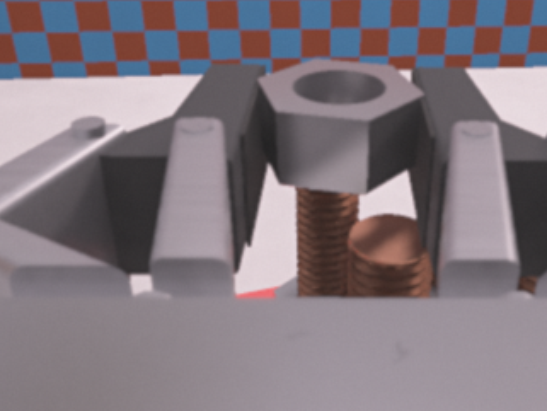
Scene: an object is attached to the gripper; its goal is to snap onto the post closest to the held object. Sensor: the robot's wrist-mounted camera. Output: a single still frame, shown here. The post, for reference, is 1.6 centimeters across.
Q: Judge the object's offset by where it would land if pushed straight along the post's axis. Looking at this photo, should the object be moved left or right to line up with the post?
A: It should be moved right.
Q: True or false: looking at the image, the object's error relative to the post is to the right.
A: False
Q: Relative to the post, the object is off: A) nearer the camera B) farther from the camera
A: B
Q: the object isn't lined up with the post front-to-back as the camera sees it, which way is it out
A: back, away from the camera
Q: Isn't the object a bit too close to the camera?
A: No
